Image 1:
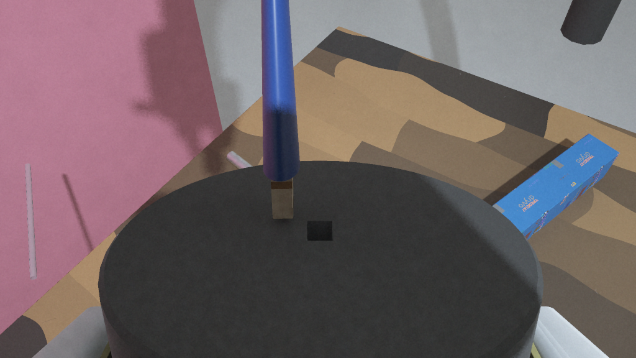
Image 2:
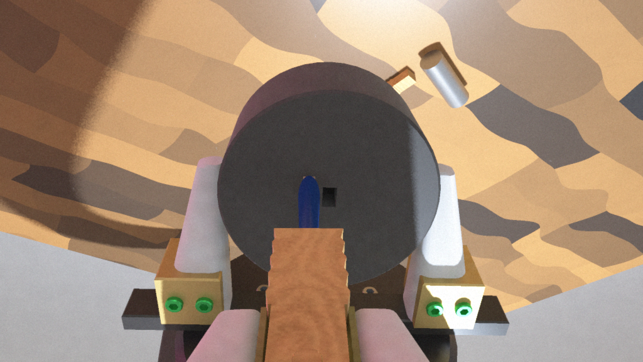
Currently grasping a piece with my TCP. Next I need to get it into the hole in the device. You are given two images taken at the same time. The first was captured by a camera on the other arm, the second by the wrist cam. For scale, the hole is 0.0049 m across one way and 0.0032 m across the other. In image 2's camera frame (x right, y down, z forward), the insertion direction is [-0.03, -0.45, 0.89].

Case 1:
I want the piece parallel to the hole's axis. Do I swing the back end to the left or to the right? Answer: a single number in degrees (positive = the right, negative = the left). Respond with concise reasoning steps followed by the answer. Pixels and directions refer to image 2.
Tip at [309, 185]
30 mm back along its center line: [308, 266]
If it were straight, that would be at [310, 269]
The difference has a component of 1.5 px to the left
At about 6.15 px/mm, that's 1.5 / 6.15 = 0.2 mm
Its back end leans asin(0.2 / 30) = 0° that way
Answer: 0
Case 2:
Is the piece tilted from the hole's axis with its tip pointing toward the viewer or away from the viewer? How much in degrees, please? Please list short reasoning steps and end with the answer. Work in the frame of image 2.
If it were straight, the piece would be seen about 27° from end-on
It's seen about 26° from end-on
Its back end leans 27 - 26 = 1° toward the viewer, so its tip points away from the viewer
Answer: 1° away
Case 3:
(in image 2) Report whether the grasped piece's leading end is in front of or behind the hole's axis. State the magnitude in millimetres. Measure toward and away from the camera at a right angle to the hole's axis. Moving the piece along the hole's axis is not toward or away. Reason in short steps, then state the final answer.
Image 2: tip at [309, 185], hole at [329, 197]
Image 1: tip at [283, 211], hole at [319, 230]
Let g be the gap along the axis, d the offset away from image 2's camera, and s the offset to the right in image 2
s ≈ -4.3 mm
In image 2 it looks -3.0 mm out along the axis: 0.48 g + 0.87 d + 0.04 s = -3.0
In image 1 it looks 2.4 mm out along the axis: 0.87 g - 0.49 d + 0.05 s = 2.4
Solving: g = 0.9 mm, d = -3.7 mm
Answer: 3.7 mm in front
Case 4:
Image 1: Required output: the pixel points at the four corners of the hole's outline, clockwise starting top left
[307, 220], [332, 220], [333, 240], [306, 240]
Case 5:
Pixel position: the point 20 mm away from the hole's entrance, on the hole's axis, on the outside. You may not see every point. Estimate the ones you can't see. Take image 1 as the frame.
[320, 64]
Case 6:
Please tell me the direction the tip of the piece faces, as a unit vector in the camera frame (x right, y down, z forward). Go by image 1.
[0.01, 0.93, 0.37]
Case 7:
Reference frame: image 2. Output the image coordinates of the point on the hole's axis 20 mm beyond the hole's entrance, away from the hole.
[333, 249]
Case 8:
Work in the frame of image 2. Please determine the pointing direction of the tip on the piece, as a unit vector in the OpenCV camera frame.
[-0.02, -0.43, 0.90]
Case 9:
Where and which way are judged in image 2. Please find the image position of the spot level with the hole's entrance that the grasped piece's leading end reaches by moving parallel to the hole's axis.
[309, 183]
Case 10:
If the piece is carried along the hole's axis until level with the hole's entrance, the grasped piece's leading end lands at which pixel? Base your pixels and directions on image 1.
[283, 217]
